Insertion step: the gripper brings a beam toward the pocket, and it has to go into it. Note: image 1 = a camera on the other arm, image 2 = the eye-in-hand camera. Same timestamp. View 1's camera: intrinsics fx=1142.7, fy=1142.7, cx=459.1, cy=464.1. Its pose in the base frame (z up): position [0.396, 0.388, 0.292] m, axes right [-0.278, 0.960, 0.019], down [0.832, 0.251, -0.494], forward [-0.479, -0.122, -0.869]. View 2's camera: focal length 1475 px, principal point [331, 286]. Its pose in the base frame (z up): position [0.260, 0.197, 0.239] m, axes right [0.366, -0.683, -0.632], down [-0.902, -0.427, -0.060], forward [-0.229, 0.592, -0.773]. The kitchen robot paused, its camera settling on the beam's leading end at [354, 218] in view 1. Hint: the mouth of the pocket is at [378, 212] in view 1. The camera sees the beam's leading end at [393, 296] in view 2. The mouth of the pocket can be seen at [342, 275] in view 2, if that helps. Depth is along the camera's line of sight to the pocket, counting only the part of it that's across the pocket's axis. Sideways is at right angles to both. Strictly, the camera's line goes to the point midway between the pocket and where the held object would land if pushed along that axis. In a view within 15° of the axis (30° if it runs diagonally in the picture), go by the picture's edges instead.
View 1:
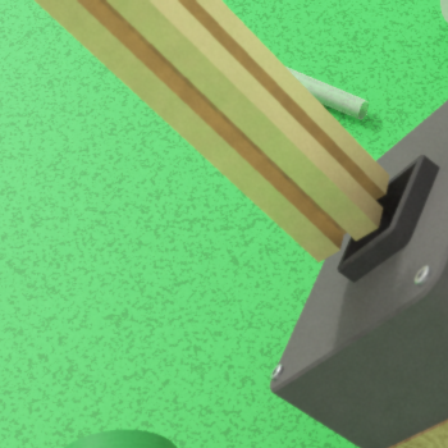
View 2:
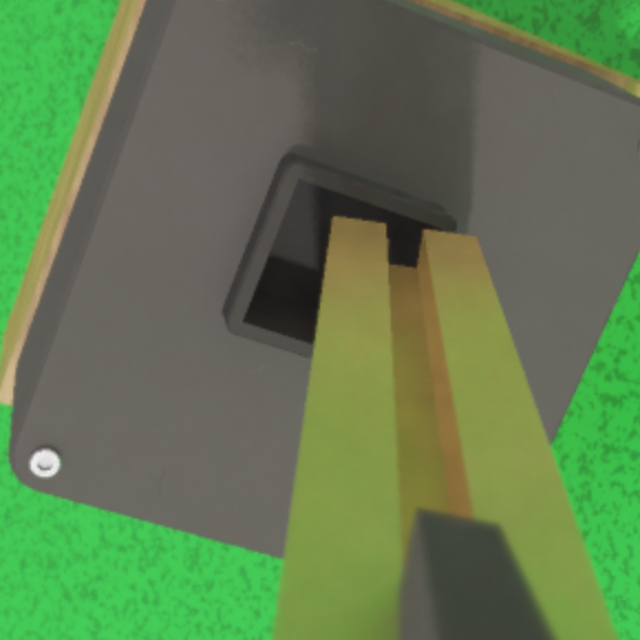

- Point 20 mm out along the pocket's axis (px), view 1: [312, 163]
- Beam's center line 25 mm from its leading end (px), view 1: [283, 149]
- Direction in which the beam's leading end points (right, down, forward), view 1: [0.62, 0.53, 0.58]
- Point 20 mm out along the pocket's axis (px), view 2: [370, 322]
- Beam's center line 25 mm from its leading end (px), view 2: [396, 343]
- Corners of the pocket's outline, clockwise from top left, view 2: [298, 178], [441, 228], [383, 367], [242, 322]
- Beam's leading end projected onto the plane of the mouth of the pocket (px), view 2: [389, 289]
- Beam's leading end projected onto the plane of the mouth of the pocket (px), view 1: [363, 225]
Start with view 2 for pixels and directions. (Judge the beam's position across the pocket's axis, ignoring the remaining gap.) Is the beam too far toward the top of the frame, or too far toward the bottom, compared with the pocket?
Too far toward the bottom
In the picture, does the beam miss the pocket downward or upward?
It misses downward in the picture.
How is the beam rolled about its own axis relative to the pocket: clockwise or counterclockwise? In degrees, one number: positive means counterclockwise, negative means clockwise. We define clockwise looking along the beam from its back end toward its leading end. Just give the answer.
+13
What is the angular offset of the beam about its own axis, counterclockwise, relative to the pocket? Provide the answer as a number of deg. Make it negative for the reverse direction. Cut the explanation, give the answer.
+13
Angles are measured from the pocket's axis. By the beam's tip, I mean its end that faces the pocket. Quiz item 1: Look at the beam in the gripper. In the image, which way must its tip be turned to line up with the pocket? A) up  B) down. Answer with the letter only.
A
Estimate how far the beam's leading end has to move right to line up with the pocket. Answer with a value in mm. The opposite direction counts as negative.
-6.8
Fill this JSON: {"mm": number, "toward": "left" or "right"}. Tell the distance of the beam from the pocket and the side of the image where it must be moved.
{"mm": 6.8, "toward": "left"}
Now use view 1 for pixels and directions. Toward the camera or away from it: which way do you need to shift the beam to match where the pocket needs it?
Toward
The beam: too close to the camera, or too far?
Too far
